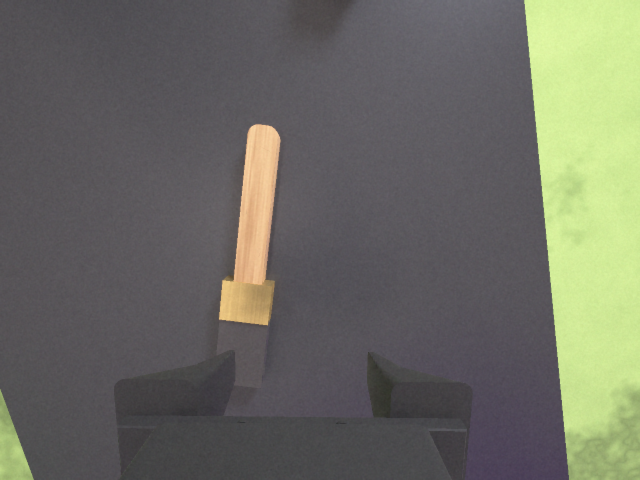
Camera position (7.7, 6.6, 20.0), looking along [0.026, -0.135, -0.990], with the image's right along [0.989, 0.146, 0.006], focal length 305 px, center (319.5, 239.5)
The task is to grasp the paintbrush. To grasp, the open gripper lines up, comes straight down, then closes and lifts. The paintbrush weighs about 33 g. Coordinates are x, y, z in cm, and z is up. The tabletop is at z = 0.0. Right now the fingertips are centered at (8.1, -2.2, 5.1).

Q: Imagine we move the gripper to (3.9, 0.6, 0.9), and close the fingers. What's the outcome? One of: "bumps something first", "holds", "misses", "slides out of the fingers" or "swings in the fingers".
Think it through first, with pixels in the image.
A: Open fingertips: (193, 280) and (300, 281)
Their height above the table: 0.9 cm
Way in: clear.
The fingers overlap it by 0.4 cm from their tips.
Width at the pads: 3.1 cm
Once gripped, the pads press on it head-on.
Weight: about 33 g
Center of mass: (250, 275), 0.4 cm horizontally from the middle of where it's gripped
The pads can hold that.
Answer: holds

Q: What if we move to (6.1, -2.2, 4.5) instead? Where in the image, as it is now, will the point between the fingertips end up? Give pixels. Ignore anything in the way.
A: (265, 354)

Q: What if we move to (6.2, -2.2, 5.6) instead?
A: (263, 366)
